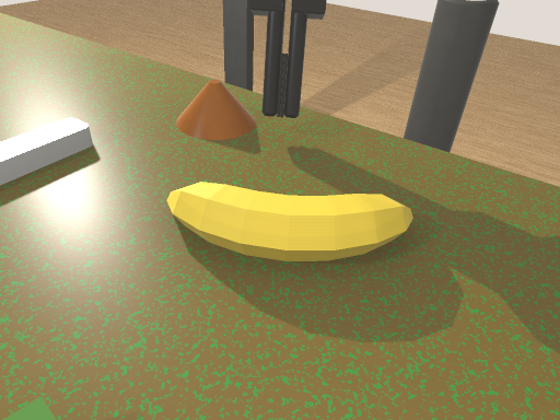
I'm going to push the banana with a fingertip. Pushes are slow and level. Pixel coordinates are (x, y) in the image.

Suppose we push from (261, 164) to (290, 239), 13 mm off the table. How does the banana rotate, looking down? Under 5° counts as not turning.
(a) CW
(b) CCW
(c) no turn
b
